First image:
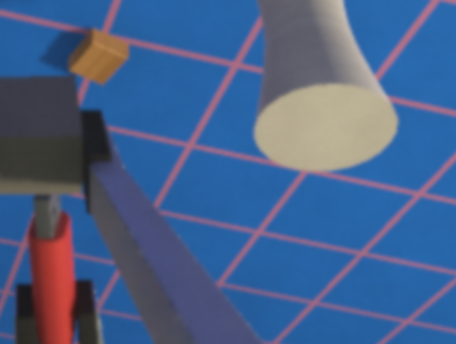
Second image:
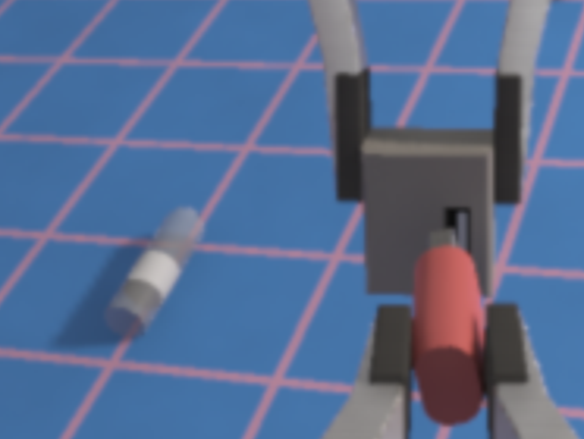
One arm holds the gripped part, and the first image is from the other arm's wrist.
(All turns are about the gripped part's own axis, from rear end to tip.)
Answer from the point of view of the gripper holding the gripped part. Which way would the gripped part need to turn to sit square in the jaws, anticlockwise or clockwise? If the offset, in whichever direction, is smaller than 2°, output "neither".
clockwise

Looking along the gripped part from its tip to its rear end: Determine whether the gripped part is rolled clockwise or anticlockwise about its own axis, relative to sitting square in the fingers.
clockwise

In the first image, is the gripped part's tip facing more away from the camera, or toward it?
toward

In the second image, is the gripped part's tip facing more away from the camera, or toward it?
away

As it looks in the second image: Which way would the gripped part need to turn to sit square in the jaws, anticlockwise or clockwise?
clockwise
